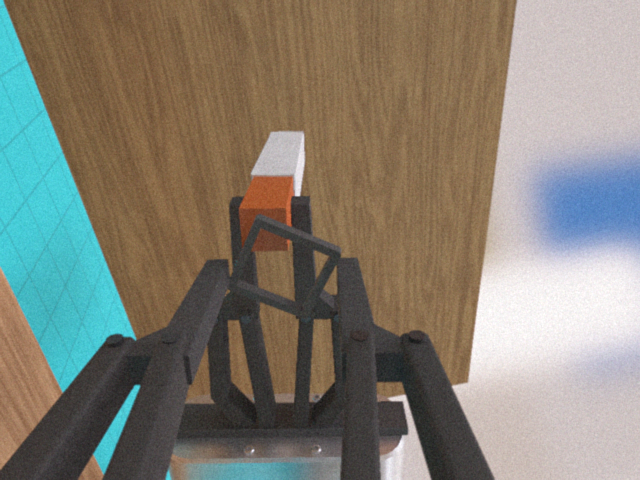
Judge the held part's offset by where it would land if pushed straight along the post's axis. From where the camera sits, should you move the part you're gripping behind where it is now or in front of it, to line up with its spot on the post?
In front
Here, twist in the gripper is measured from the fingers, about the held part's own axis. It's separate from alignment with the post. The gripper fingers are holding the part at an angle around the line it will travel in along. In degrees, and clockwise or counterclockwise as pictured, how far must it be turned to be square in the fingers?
25 degrees, counterclockwise
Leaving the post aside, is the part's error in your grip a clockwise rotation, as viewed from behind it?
Yes
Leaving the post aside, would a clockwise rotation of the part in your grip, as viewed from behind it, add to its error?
Yes
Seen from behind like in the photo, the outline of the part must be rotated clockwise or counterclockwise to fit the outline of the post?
counterclockwise
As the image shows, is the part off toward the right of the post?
Yes
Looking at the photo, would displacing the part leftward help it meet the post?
Yes
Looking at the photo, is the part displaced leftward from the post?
No
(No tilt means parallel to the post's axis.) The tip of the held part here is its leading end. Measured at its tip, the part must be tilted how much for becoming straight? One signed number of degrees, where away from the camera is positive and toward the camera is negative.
+6°
